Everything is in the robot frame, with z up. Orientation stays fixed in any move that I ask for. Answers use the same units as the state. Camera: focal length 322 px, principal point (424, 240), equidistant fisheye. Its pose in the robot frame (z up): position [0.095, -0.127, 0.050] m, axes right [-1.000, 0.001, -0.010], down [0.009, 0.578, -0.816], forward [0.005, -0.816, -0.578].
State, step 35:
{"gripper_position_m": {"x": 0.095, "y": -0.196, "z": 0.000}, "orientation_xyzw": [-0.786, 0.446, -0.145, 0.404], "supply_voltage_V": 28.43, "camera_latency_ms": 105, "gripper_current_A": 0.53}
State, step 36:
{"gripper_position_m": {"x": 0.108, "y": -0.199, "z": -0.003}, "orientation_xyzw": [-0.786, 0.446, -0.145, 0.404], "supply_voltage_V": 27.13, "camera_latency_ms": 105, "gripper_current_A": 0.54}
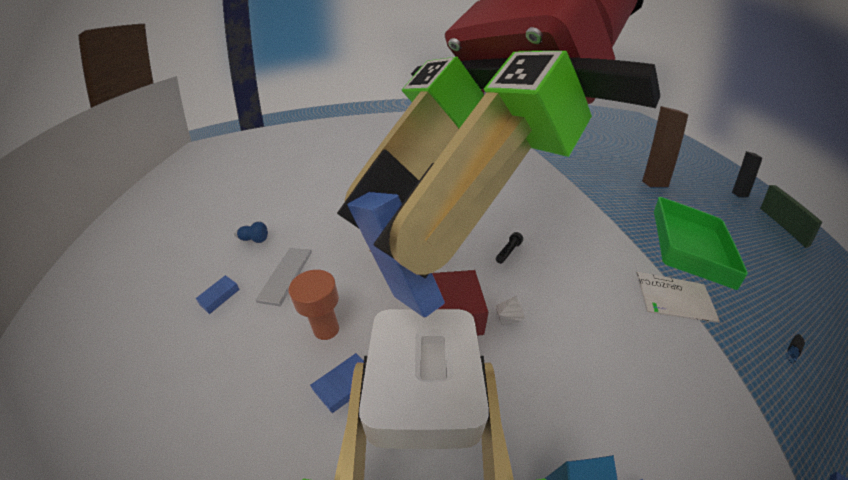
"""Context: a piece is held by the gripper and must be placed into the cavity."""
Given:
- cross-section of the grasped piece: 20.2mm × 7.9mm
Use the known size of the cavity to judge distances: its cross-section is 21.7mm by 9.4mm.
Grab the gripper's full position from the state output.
{"x": 0.108, "y": -0.199, "z": -0.003}

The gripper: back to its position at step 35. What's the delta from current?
{"x": -0.013, "y": 0.003, "z": 0.003}
